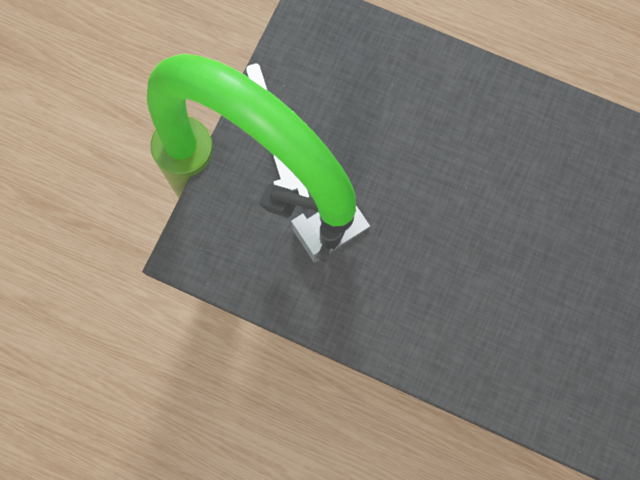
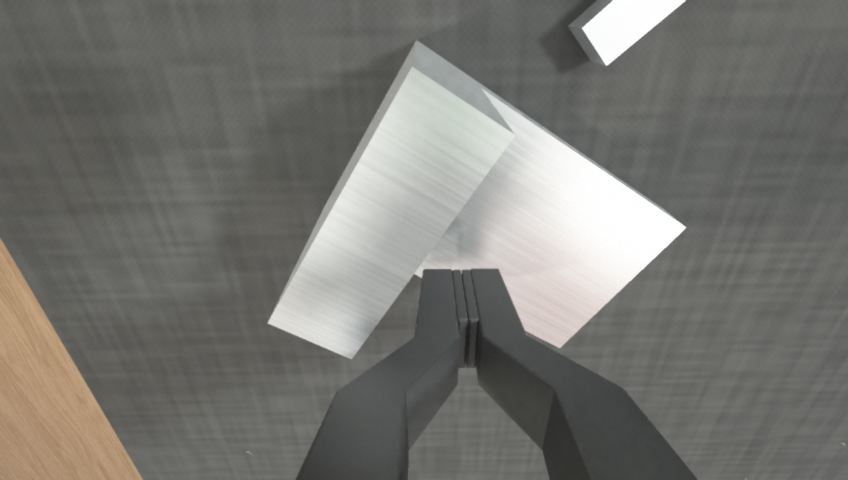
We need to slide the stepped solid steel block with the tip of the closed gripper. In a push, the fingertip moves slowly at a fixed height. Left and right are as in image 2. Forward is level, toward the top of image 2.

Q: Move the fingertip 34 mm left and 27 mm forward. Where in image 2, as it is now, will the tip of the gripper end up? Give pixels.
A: (330, 206)

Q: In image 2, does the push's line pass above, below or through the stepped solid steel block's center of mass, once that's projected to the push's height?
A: Below it

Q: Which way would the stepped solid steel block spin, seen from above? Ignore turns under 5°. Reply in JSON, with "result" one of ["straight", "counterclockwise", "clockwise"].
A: {"result": "clockwise"}
